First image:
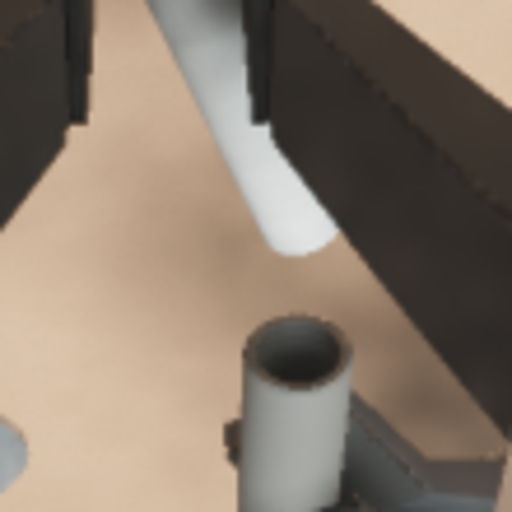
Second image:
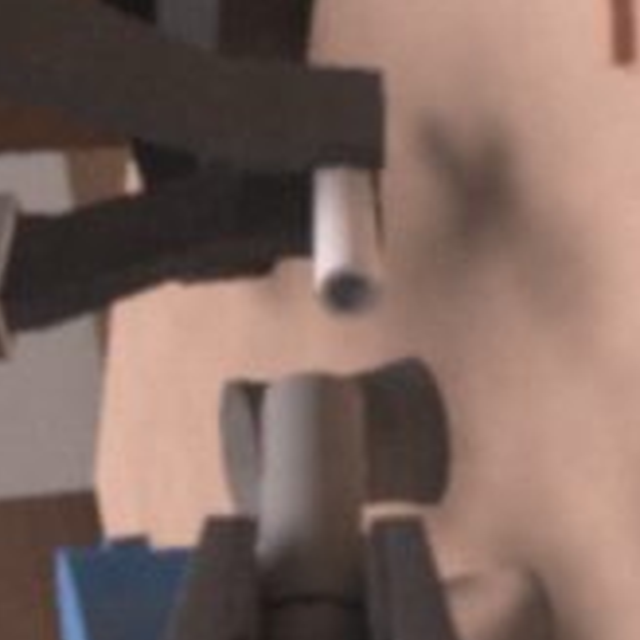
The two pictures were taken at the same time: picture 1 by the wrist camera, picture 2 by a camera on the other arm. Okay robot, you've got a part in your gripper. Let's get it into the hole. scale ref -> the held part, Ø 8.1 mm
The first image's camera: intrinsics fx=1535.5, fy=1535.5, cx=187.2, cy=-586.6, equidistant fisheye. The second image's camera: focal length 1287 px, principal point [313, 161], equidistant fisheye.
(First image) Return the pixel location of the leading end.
[303, 223]
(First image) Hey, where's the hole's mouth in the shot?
[298, 352]
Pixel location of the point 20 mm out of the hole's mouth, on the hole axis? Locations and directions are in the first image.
[307, 223]
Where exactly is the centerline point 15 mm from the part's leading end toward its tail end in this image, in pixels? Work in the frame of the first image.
[254, 123]
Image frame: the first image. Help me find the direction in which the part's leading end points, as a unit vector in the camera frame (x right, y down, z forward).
[0.34, 0.90, 0.27]
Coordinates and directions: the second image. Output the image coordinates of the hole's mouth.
[313, 396]
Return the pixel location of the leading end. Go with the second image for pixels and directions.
[349, 293]
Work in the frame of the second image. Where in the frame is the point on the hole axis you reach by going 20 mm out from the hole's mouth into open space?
[313, 265]
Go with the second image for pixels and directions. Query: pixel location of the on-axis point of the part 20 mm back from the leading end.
[345, 218]
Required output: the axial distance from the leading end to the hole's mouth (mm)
15.3
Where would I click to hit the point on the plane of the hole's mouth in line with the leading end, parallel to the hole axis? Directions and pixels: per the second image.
[351, 395]
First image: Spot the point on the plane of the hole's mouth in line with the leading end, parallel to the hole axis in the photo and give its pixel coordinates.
[297, 320]
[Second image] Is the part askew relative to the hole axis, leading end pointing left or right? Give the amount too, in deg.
0.6 degrees right
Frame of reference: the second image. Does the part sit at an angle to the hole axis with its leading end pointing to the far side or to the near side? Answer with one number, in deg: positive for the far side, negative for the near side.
-20.1
